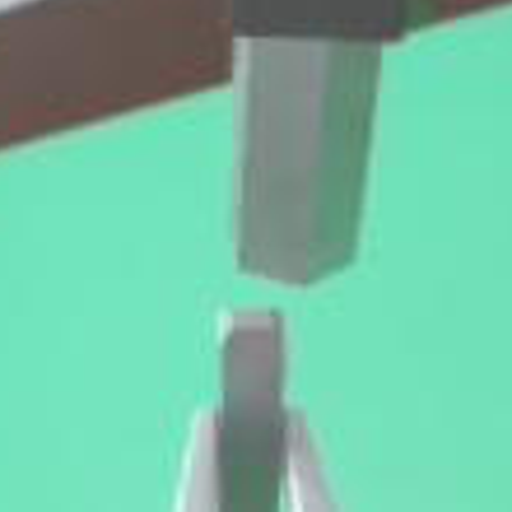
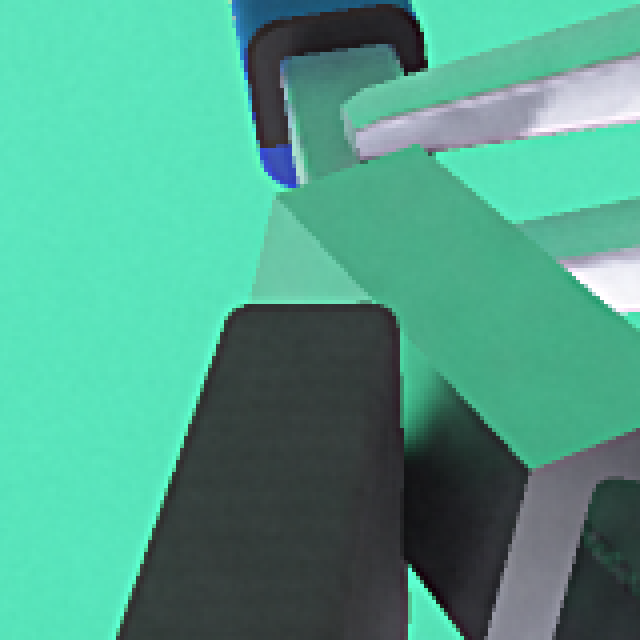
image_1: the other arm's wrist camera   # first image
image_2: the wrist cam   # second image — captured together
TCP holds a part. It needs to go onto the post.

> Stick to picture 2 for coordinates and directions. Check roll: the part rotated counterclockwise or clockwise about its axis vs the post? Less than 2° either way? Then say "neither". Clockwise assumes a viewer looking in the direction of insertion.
Clockwise
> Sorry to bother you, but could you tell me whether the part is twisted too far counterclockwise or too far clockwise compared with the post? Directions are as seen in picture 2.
Clockwise
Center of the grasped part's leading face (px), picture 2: (380, 286)
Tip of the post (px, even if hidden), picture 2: (402, 301)
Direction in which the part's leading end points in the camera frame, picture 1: [-0.03, 0.85, 0.53]
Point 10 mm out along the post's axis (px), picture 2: (419, 357)
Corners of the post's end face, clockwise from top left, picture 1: (223, 304), (277, 303), (281, 331), (224, 332)
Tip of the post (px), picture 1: (251, 317)
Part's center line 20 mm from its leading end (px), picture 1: (301, 123)
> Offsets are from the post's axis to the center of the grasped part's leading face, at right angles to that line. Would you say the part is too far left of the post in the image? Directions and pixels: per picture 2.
Yes
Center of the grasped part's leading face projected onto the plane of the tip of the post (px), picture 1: (288, 310)
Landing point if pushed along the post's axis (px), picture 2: (364, 232)
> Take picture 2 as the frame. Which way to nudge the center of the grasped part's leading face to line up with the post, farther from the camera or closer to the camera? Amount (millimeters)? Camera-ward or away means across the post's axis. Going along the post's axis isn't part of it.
5.4 mm farther
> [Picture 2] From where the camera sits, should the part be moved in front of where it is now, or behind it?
behind
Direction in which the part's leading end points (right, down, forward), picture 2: [-0.32, -0.30, 0.90]
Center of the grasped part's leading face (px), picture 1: (290, 247)
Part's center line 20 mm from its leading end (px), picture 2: (477, 389)
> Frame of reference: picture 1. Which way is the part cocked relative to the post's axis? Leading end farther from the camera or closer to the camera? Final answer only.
Farther
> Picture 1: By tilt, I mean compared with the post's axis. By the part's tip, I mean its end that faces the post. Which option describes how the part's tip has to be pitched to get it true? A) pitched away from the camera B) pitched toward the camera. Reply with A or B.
B
